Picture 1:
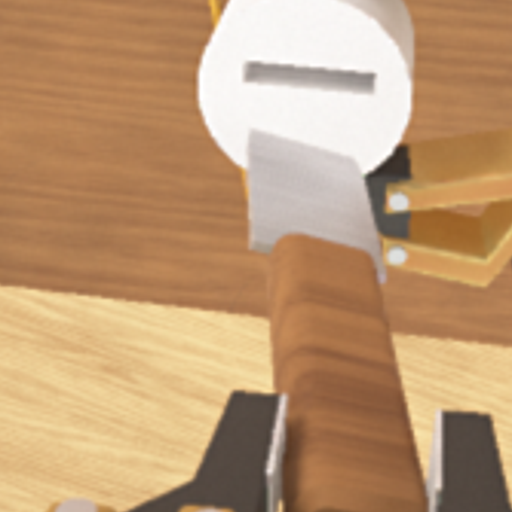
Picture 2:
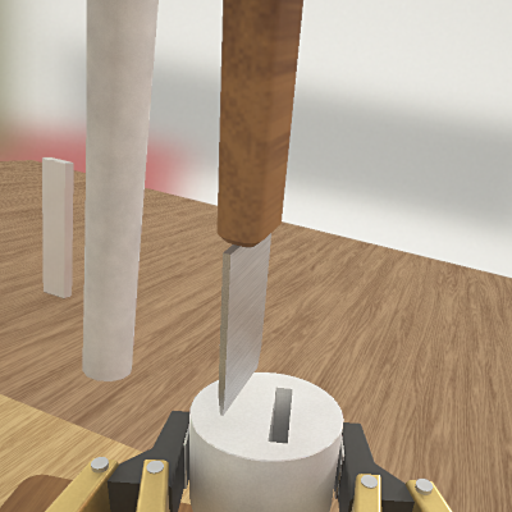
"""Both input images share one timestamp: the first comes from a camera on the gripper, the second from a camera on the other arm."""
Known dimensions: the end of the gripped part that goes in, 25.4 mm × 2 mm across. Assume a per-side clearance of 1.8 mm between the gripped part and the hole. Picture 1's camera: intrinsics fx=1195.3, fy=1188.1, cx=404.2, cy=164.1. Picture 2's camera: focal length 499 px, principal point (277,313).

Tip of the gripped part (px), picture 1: (302,144)
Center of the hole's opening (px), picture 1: (309,77)
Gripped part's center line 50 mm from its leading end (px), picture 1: (319,261)
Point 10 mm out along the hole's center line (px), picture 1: (304,96)
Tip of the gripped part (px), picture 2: (239,389)
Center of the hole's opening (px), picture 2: (281,413)
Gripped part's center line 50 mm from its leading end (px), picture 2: (249,236)
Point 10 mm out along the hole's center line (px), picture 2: (283,384)
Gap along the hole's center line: 6.6 mm
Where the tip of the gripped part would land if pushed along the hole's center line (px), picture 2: (239,408)
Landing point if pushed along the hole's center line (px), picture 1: (305,131)
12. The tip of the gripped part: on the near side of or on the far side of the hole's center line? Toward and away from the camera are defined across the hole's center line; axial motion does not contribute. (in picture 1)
Far side
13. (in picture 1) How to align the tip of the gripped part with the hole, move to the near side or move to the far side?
Near side
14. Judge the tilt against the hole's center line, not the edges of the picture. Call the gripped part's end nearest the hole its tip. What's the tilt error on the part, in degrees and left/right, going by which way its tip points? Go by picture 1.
9° left
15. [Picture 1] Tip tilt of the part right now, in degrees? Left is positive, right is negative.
+9°
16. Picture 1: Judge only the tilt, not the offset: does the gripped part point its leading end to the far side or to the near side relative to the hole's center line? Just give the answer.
Far side
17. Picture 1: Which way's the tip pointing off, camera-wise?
Away from the camera.
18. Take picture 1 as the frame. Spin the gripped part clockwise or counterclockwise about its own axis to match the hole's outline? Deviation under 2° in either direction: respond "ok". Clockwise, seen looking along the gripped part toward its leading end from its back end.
Counterclockwise
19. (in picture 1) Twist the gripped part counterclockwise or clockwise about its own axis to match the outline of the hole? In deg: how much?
Counterclockwise, 16°
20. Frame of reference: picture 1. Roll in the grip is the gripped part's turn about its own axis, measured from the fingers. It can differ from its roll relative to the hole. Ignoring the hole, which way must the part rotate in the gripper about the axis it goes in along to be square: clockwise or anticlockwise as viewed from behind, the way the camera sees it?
anticlockwise
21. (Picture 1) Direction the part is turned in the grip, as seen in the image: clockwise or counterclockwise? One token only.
clockwise
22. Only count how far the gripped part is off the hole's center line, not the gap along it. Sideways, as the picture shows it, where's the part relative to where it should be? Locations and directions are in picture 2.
Too far left
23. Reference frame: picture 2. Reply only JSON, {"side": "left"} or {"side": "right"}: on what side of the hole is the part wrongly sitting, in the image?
{"side": "left"}
